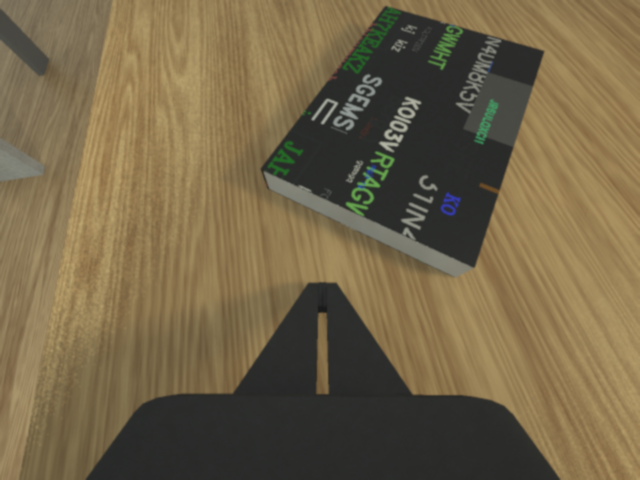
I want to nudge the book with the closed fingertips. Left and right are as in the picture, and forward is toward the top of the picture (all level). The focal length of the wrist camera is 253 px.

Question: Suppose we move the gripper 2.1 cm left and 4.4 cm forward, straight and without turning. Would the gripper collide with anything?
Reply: No.

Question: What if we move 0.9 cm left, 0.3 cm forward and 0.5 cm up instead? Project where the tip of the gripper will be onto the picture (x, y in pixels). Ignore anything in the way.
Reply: (306, 277)
